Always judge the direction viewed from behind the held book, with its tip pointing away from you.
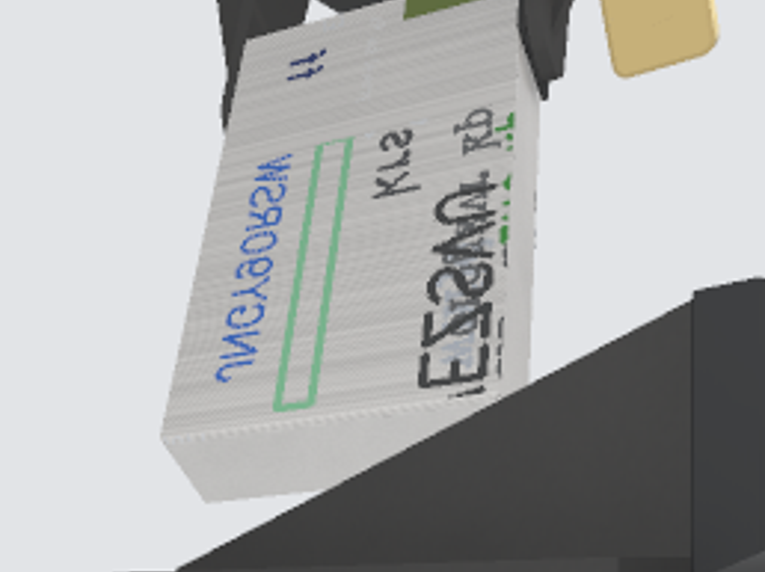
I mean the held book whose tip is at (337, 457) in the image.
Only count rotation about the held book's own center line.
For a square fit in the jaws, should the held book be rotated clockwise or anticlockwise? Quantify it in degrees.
Clockwise, 4 degrees
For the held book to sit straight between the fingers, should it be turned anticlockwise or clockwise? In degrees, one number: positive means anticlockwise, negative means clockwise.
-4
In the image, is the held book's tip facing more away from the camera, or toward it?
Toward
